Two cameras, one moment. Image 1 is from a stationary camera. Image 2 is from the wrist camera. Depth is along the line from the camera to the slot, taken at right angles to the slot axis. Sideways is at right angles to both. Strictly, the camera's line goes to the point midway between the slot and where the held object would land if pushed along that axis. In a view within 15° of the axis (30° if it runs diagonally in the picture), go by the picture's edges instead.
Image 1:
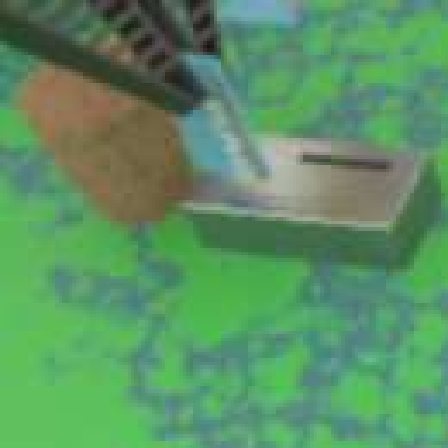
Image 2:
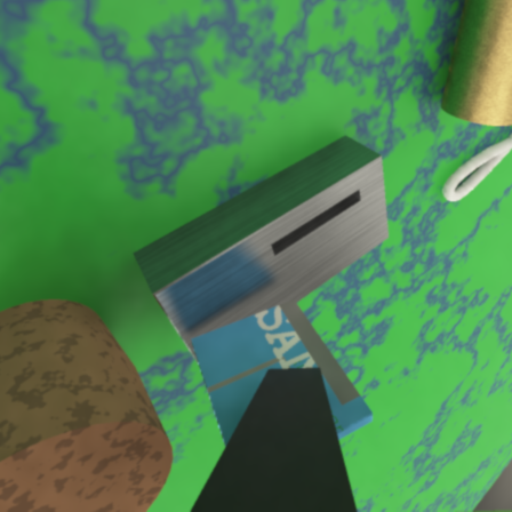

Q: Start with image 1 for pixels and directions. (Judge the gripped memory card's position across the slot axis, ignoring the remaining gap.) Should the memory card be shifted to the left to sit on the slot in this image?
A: No

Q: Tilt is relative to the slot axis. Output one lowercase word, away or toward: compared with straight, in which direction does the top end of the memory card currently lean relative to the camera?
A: away

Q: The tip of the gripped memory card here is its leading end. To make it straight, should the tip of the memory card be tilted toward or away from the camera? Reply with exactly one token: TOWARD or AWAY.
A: AWAY

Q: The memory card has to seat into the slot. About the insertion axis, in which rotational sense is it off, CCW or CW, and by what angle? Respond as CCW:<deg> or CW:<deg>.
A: CW:12.9

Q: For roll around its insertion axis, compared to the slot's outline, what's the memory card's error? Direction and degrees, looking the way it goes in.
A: Clockwise 12.9°
